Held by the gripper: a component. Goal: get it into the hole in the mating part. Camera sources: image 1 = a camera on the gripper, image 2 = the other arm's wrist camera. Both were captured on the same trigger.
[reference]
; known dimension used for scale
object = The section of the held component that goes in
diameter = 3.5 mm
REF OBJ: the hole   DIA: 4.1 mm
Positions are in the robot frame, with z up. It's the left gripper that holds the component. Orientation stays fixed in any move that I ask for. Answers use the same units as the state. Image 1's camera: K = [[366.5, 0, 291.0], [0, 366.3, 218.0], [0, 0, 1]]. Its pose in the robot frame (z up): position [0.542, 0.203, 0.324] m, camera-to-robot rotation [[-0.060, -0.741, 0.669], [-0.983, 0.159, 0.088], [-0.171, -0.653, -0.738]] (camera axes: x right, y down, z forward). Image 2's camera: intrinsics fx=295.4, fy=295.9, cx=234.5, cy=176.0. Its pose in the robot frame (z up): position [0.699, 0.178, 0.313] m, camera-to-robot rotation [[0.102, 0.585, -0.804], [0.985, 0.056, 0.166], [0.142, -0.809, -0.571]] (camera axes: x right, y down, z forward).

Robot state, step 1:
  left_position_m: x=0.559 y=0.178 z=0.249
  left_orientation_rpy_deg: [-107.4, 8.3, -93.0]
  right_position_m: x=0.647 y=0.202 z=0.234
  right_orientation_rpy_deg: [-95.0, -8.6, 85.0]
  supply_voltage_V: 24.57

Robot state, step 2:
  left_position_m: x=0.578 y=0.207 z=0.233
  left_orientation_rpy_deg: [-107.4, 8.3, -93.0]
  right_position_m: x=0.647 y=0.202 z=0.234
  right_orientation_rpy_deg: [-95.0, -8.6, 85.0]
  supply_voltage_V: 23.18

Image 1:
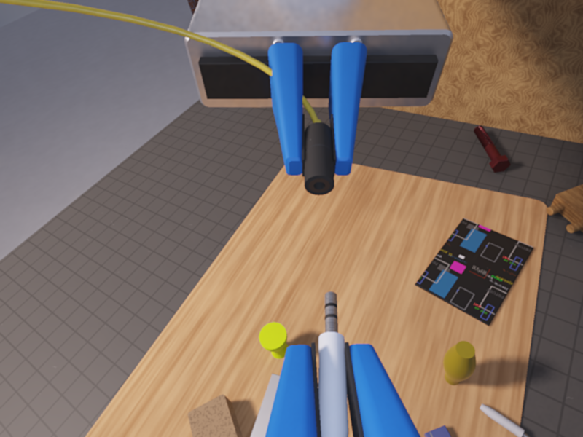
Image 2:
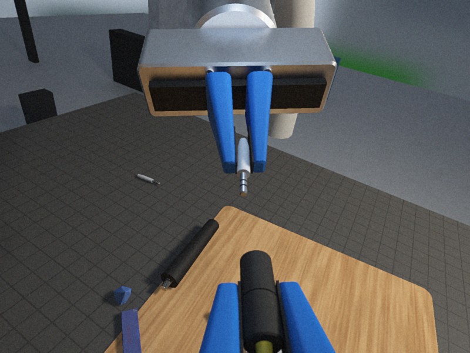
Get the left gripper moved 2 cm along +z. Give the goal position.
x=0.578 y=0.207 z=0.253

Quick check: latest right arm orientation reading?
[-95.0, -8.6, 85.0]

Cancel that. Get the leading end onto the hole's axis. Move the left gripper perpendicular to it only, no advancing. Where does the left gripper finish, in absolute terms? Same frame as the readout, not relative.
x=0.578 y=0.209 z=0.234
